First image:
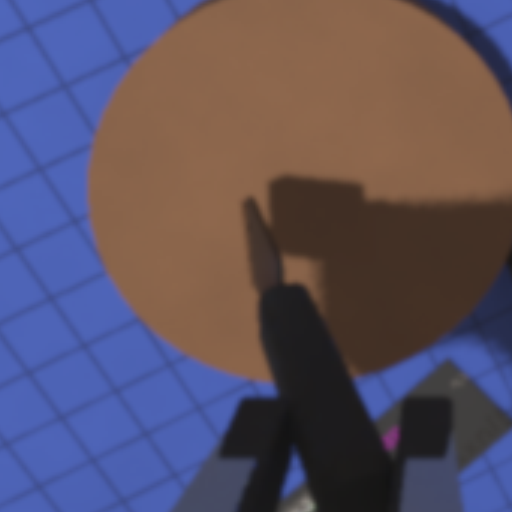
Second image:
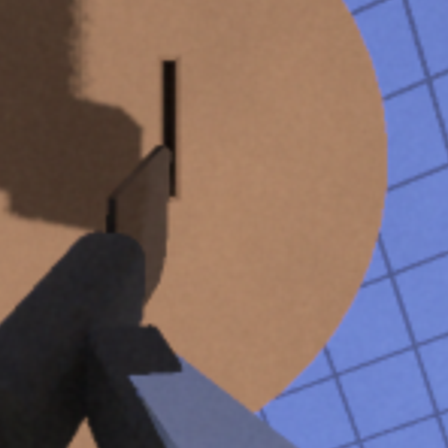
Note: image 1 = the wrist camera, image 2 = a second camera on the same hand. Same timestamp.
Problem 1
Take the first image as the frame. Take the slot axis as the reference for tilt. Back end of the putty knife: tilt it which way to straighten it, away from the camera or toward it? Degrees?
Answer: Away from the camera, 3°

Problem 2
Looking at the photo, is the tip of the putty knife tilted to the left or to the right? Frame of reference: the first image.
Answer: To the left.

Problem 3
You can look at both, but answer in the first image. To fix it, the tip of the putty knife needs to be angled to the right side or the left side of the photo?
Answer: It needs to be angled to the right side.

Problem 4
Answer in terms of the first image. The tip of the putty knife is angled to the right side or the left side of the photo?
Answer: It is angled to the left side.

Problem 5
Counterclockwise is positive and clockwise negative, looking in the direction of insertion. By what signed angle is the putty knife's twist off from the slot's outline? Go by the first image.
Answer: -3°

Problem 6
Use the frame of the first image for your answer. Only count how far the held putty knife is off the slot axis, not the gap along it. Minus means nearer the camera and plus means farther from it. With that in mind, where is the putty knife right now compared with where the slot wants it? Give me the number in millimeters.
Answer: -10.4 mm
